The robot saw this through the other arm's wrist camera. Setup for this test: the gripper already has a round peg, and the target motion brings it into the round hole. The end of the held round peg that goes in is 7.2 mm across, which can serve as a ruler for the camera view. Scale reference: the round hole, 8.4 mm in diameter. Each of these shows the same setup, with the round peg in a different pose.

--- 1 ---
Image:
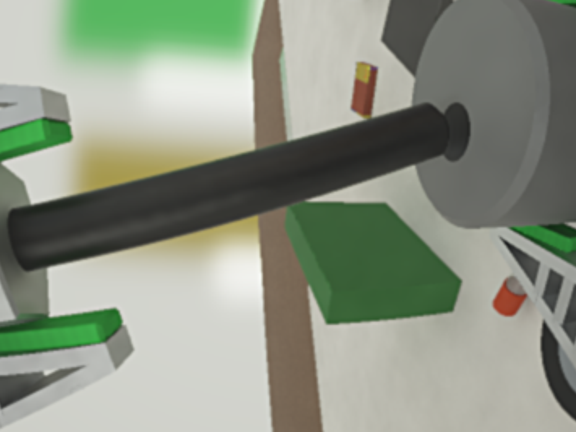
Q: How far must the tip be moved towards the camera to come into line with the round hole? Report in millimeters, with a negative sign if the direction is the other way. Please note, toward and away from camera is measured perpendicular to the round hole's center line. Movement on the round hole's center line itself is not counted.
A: -4
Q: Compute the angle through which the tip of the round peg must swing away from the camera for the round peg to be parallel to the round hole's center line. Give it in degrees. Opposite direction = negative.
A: -5

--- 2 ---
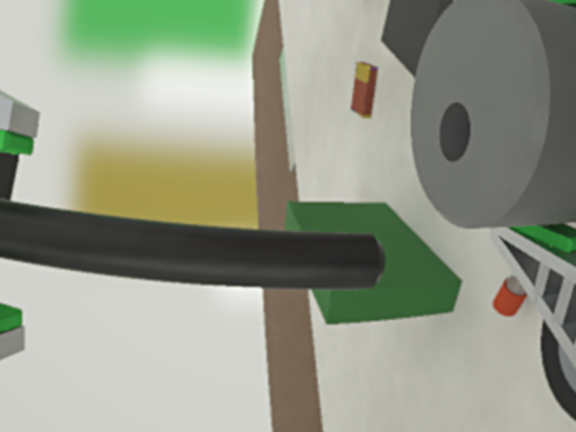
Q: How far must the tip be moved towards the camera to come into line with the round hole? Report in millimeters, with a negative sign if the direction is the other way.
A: -1
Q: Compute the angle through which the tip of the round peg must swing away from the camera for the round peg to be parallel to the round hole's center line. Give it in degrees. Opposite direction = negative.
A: 0

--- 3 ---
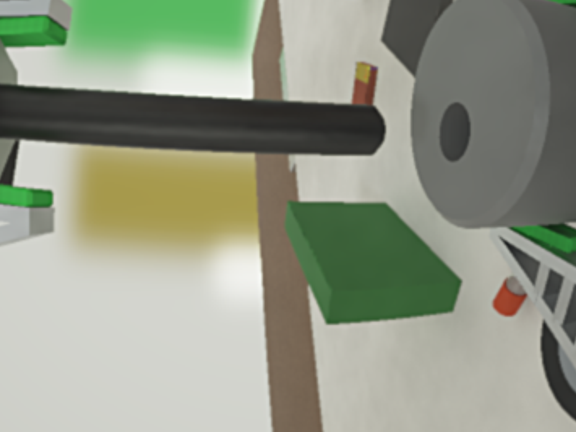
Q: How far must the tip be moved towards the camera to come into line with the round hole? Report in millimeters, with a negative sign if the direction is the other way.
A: 4
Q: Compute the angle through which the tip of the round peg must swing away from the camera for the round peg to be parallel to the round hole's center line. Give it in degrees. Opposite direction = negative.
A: -2

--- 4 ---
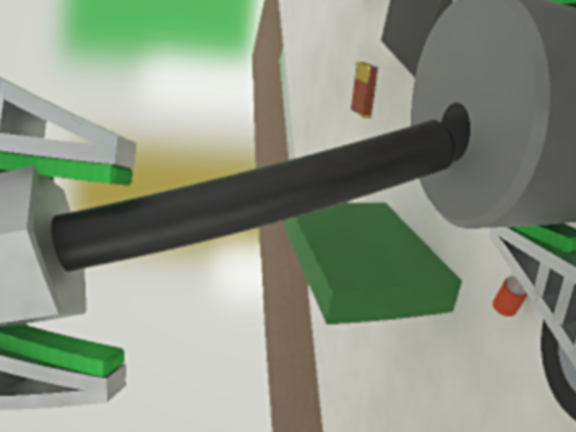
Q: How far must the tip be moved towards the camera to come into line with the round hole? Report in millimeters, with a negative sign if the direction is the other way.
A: 0
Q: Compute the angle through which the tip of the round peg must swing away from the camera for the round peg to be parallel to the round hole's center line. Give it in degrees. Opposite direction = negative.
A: -1

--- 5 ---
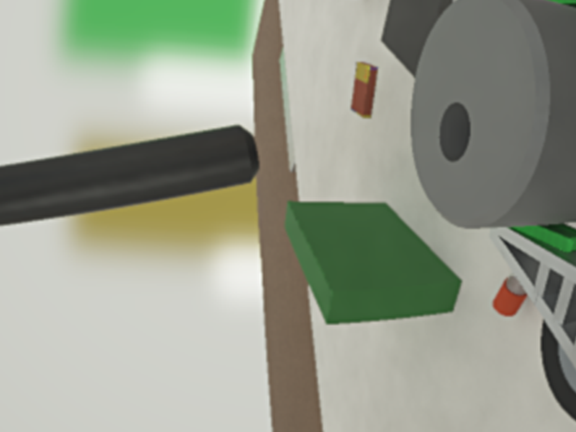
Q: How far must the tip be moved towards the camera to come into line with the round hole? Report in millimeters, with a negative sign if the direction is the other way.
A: -1
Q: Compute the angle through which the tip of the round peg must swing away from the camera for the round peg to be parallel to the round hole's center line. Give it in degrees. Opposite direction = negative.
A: -2

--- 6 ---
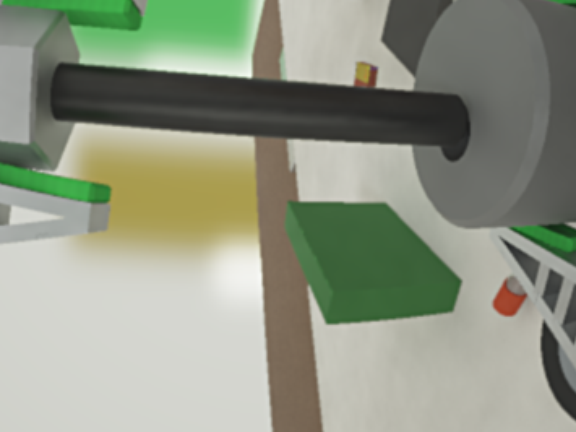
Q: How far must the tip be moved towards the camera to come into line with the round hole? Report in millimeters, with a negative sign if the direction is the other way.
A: -2
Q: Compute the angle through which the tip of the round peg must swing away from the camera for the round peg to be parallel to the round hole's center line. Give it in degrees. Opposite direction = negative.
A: 2

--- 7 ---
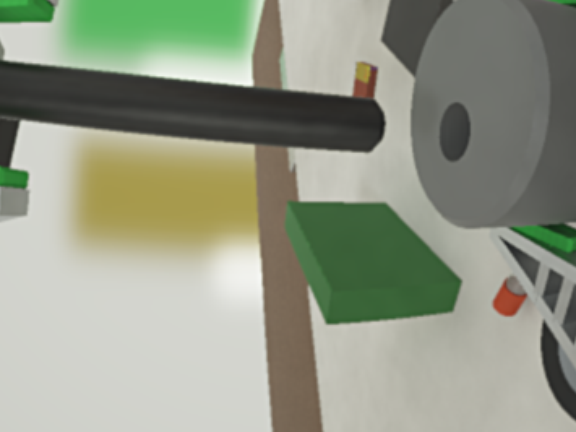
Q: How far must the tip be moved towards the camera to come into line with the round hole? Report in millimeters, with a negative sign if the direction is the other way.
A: 0
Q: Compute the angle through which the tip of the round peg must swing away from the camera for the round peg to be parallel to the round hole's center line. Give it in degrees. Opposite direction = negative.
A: 0

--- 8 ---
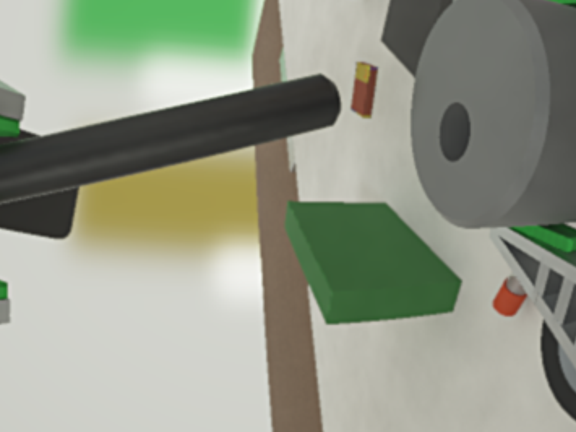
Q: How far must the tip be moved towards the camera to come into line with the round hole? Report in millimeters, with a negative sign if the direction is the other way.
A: 3
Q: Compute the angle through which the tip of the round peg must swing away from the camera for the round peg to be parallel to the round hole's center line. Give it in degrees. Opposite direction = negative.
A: -4
